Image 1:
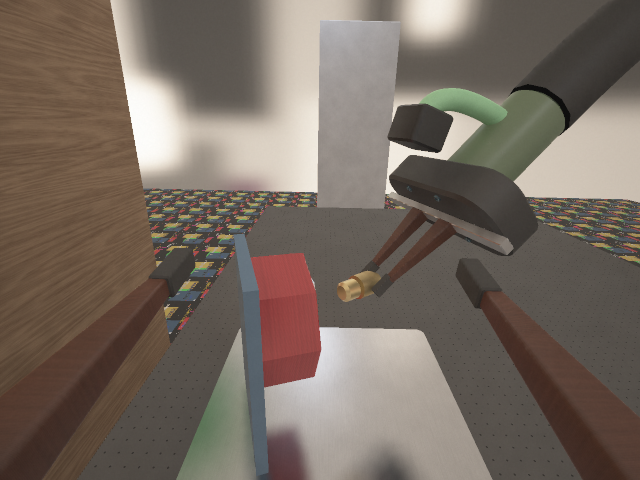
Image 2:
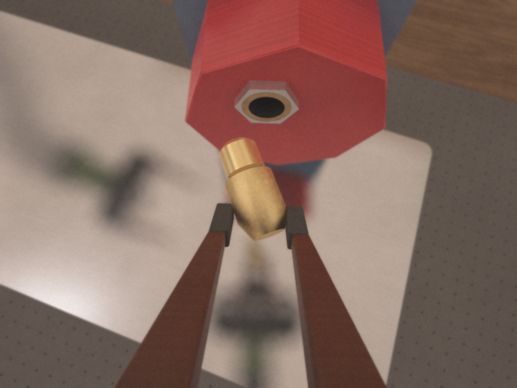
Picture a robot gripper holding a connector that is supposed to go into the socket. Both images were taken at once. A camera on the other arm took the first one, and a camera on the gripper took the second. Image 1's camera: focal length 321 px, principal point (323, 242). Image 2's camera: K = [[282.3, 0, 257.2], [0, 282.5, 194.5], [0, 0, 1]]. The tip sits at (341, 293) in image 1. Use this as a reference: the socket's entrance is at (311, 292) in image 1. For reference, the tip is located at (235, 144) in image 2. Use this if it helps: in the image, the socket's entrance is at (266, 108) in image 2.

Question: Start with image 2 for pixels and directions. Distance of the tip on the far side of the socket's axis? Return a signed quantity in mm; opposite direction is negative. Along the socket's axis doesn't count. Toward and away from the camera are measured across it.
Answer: -2.7

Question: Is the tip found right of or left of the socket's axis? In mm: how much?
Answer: Left, 11.2 mm

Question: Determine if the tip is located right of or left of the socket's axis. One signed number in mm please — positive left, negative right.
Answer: 11.2

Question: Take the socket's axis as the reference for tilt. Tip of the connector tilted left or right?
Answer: Left
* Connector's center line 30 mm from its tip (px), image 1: (371, 281)
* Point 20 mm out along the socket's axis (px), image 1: (338, 289)
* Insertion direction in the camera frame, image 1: [-0.95, 0.09, -0.29]
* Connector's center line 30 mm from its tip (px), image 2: (263, 219)
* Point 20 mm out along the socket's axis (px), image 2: (265, 153)
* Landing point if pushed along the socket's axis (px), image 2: (238, 102)
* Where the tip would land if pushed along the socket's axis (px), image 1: (316, 296)
